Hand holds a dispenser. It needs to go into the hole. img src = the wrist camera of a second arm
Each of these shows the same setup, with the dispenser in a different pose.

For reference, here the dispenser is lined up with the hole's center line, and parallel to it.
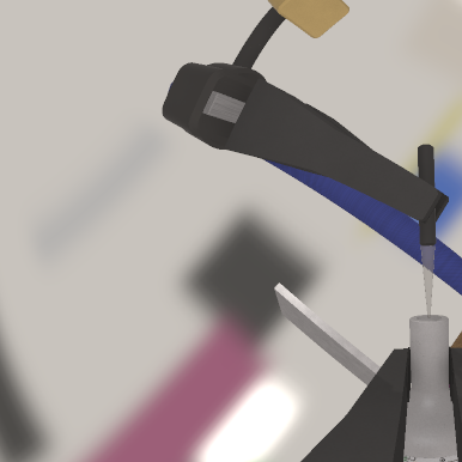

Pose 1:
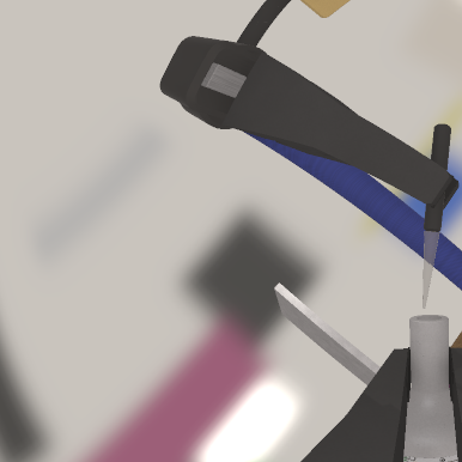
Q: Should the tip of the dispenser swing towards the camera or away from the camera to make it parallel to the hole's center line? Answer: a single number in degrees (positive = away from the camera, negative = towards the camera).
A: -3
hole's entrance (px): (429, 317)
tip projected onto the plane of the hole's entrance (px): (424, 321)

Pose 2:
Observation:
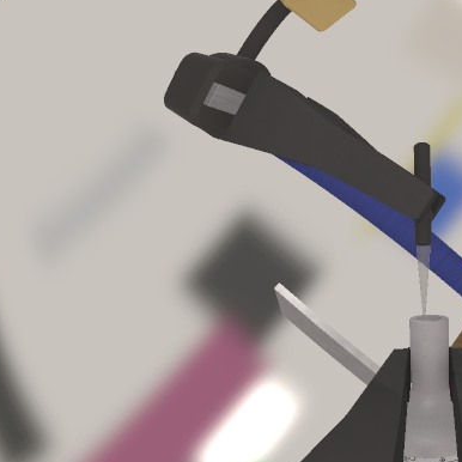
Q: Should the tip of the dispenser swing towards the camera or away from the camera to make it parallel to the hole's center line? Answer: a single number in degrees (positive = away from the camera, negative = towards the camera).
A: -5
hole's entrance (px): (429, 317)
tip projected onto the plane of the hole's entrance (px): (424, 316)

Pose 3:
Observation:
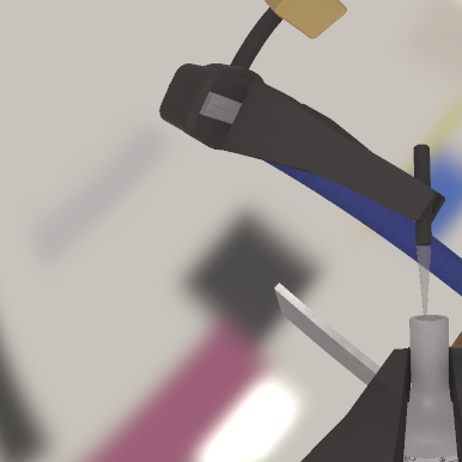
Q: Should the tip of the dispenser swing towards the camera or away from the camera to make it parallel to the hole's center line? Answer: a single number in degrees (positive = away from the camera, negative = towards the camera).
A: 0
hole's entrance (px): (429, 317)
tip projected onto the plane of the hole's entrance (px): (425, 318)

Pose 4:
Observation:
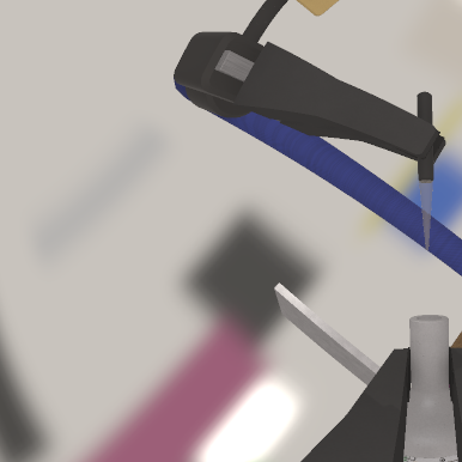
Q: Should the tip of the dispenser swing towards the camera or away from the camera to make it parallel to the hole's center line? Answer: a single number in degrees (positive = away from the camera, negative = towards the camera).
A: 0
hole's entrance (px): (429, 317)
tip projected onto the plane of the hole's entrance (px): (428, 315)

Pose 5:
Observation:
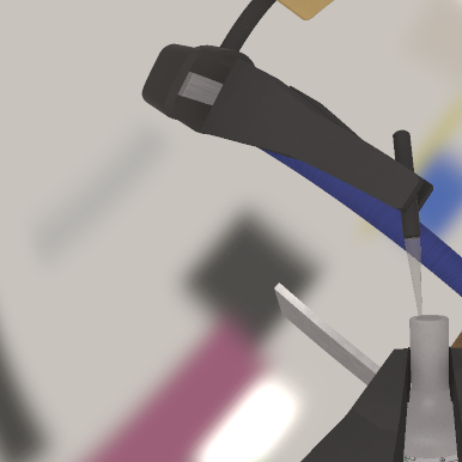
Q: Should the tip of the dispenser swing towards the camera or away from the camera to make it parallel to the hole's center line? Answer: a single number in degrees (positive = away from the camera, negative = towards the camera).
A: +2
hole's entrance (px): (429, 317)
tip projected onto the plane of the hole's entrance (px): (420, 324)

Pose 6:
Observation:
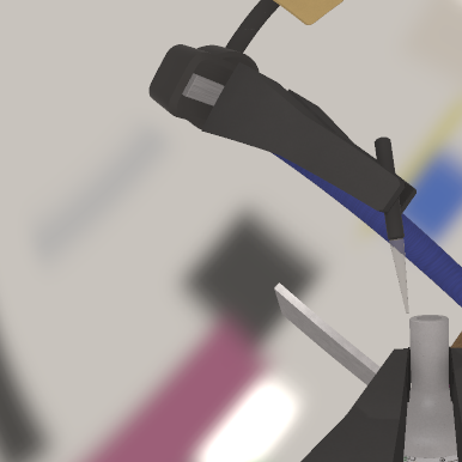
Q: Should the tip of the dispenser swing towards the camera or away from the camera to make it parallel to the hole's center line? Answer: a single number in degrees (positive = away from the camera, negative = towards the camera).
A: +1
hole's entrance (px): (429, 317)
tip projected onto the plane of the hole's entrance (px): (407, 320)

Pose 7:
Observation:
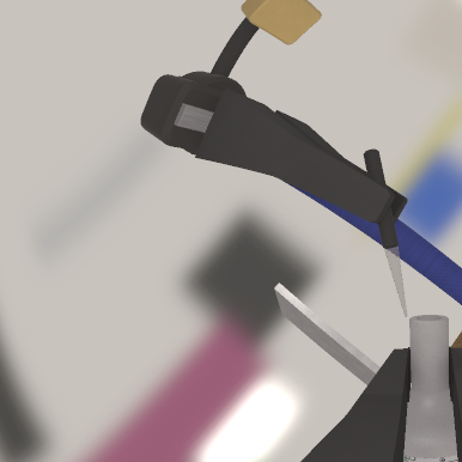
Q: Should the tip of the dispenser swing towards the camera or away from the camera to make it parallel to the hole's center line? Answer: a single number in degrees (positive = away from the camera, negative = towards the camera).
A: -2
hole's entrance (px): (429, 317)
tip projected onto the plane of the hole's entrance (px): (406, 316)
